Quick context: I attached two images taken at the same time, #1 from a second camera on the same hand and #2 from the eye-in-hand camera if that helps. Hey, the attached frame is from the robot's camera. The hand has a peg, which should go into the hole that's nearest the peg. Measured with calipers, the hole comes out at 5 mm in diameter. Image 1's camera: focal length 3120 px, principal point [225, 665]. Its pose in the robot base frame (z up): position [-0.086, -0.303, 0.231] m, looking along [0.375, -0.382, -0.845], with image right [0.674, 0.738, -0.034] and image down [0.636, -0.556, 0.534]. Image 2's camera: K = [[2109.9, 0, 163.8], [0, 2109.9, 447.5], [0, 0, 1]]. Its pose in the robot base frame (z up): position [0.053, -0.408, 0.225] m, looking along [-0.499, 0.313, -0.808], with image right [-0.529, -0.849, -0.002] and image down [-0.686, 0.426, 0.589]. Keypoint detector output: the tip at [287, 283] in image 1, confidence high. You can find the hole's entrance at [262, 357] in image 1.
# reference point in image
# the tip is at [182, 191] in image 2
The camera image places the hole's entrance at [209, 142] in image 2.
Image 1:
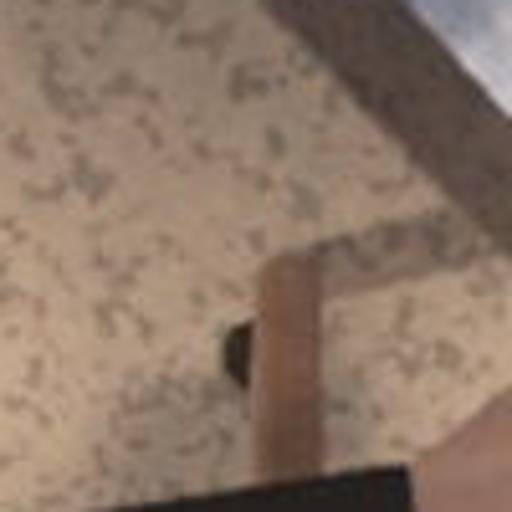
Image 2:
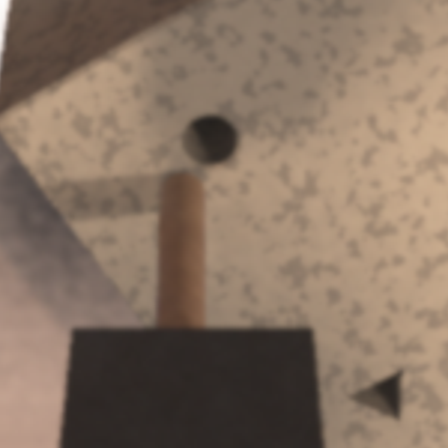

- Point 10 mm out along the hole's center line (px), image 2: [211, 197]
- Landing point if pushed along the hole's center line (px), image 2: [182, 190]

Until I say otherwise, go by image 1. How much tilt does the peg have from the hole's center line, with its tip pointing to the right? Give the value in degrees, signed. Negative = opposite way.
-1
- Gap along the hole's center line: 0.2 mm
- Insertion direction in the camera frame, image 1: [0.03, -0.53, 0.84]

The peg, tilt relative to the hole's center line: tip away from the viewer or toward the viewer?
Toward
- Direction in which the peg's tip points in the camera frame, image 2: [0.02, -0.56, 0.83]
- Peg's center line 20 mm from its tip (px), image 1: [287, 448]
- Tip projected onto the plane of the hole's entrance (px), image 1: [287, 281]
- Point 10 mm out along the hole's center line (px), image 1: [258, 433]

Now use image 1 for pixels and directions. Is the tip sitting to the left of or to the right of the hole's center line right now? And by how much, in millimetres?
Right, 1.3 mm

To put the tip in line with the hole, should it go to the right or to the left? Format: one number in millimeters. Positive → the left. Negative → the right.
1.3

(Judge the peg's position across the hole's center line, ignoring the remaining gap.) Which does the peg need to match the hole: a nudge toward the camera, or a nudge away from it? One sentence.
It needs a nudge away from the camera.
